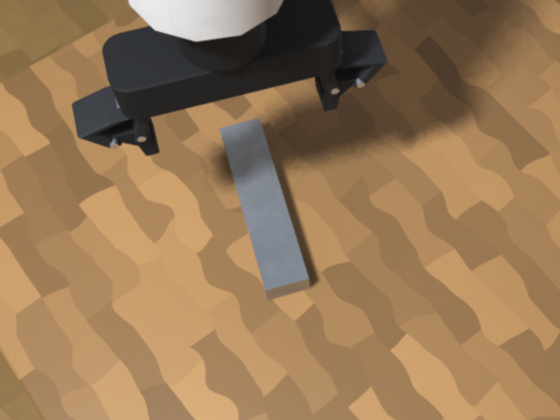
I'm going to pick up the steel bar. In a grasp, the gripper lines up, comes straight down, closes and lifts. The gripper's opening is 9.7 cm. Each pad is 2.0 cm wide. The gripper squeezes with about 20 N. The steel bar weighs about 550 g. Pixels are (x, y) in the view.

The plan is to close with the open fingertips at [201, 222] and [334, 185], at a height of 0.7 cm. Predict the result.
It's held firmly, and lifts cleanly.
